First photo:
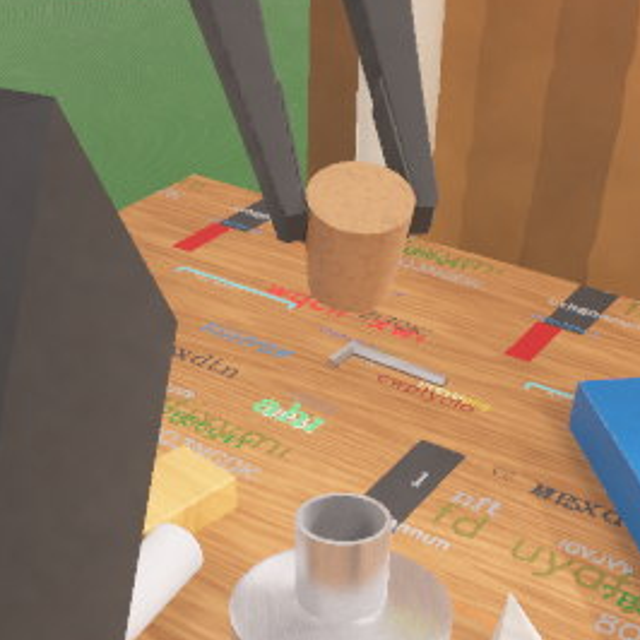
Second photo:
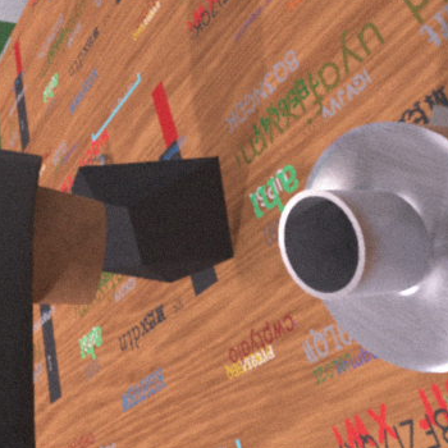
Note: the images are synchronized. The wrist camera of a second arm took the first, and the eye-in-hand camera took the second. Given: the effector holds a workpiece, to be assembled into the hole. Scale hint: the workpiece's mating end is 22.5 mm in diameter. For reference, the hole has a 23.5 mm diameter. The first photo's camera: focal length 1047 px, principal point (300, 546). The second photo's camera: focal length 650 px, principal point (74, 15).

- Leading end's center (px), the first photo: (349, 282)
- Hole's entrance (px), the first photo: (343, 517)
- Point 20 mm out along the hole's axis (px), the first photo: (345, 454)
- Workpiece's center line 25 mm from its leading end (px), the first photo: (360, 196)
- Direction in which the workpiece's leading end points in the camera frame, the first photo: [-0.06, 0.54, 0.84]
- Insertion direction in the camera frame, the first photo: [0.00, 0.83, 0.56]
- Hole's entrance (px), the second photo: (319, 243)
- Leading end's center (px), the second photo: (95, 251)
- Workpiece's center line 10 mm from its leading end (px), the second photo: (47, 245)
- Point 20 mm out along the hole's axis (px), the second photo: (262, 245)
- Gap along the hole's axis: 66.9 mm
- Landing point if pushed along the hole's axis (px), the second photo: (318, 241)
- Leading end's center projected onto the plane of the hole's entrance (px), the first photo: (342, 518)
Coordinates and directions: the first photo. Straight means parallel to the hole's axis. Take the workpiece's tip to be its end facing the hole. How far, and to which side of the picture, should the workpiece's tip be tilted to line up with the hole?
4.4° to the right
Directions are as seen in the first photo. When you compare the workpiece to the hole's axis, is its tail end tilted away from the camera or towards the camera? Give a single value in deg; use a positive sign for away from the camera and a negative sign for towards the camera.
-23.0
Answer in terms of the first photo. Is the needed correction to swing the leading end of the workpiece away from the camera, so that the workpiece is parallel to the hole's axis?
No
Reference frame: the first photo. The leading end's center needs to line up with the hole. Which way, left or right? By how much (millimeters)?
Right, 0.2 mm
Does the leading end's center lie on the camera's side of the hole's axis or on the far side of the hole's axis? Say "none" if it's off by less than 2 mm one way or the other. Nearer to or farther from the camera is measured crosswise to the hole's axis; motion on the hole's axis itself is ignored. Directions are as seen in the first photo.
none
